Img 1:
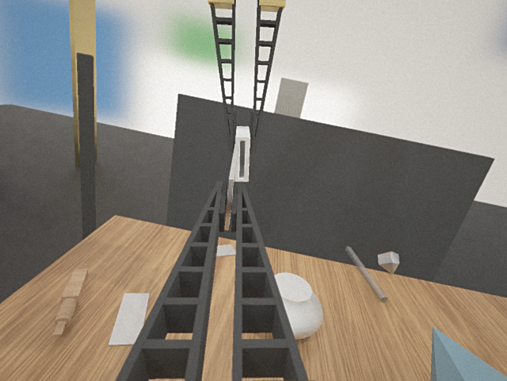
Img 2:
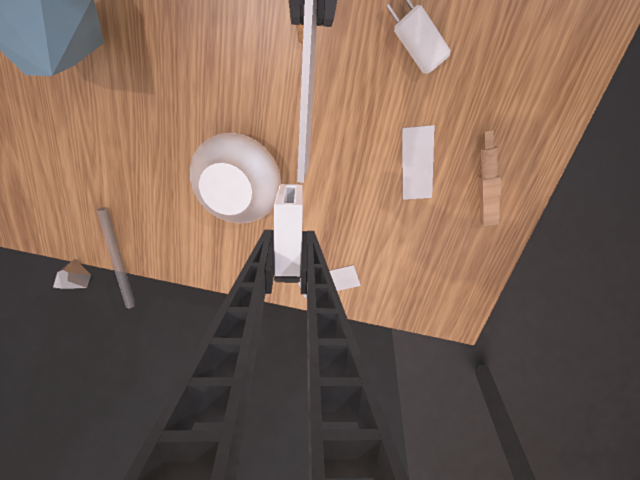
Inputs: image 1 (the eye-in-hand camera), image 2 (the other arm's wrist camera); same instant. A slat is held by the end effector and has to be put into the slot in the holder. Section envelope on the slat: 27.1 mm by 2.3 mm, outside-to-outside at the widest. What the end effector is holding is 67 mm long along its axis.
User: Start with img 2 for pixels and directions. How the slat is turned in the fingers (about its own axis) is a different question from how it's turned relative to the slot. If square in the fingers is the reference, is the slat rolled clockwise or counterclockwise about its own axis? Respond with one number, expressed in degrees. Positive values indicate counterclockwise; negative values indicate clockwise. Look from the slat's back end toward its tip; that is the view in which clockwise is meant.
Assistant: -5
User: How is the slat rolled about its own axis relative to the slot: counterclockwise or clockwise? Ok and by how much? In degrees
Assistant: 5 degrees clockwise
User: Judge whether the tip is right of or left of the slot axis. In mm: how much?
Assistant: 5 mm right
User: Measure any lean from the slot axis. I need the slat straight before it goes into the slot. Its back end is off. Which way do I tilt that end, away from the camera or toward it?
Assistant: Away from the camera.
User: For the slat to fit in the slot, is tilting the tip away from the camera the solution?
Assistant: No
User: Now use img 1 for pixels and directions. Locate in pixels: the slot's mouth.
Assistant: [242, 160]
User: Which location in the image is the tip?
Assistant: [234, 162]
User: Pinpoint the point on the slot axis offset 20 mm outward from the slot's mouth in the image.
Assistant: [242, 171]
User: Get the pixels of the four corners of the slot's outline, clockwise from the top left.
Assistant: [240, 141], [245, 141], [244, 178], [239, 178]
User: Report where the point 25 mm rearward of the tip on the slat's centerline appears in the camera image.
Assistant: [233, 175]
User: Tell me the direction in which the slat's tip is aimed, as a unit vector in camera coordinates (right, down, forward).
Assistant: [-0.02, -0.39, 0.92]
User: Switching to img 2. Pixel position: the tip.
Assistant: [303, 173]
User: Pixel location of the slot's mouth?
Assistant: [290, 193]
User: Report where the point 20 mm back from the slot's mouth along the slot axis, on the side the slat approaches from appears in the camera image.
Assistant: [290, 141]
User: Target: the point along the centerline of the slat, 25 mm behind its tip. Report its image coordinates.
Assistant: [307, 103]
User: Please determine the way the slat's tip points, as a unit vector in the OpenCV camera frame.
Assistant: [-0.07, 0.90, 0.42]
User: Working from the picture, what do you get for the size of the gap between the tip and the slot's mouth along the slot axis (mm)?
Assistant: 8
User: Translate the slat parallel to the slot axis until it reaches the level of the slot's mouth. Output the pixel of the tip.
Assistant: [303, 194]
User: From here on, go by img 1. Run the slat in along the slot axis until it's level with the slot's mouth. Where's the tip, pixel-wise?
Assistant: [235, 158]
